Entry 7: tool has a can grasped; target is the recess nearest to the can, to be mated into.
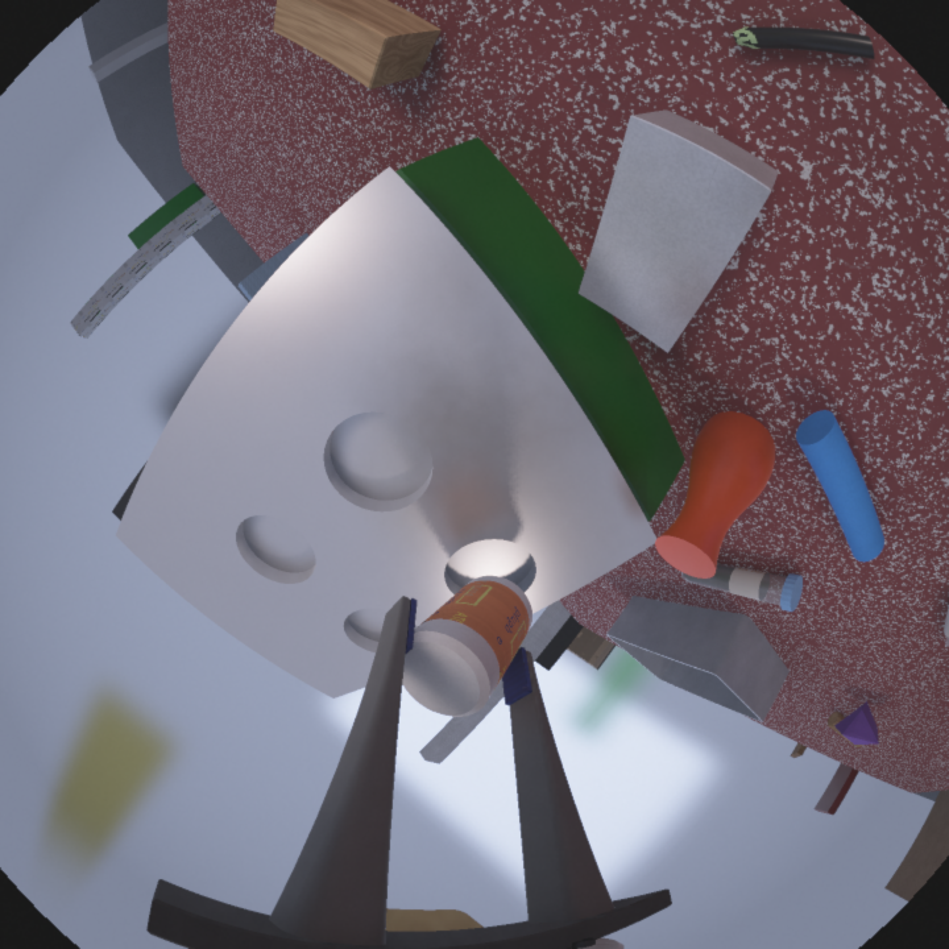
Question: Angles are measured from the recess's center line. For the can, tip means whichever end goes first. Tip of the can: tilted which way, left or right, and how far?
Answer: 22° to the right
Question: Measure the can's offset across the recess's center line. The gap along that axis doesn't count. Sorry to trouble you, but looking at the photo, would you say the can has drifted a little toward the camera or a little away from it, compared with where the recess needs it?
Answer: away
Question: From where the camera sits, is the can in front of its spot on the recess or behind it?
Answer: behind
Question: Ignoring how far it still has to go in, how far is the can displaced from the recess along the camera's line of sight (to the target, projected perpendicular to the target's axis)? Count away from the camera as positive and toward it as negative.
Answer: +3 mm
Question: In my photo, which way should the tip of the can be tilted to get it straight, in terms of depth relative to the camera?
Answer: Toward the camera
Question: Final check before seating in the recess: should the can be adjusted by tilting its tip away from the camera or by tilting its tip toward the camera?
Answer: It should be adjusted by tilting its tip 26° toward the camera.
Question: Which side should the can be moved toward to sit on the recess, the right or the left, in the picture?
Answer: left
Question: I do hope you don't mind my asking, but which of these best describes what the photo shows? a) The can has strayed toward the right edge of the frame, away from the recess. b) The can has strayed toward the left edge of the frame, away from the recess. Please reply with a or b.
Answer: a
